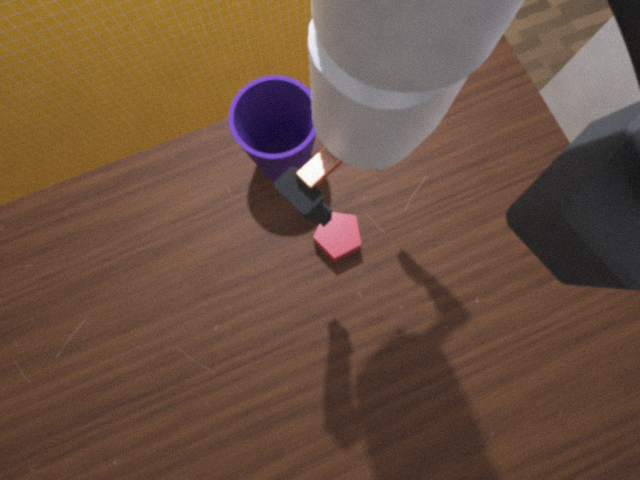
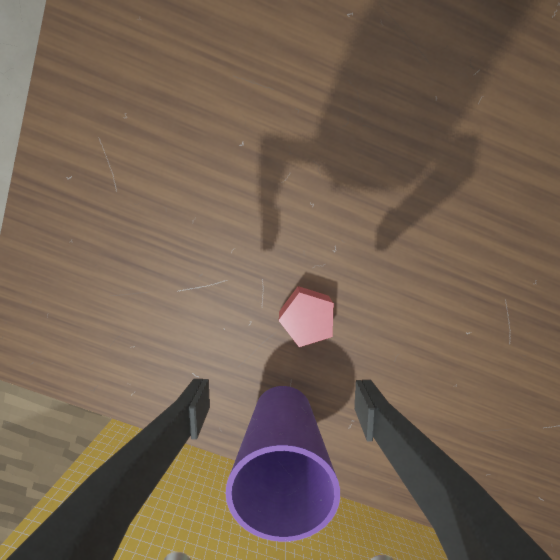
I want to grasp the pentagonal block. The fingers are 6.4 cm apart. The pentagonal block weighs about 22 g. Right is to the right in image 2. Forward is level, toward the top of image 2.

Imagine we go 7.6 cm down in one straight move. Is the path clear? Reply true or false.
true
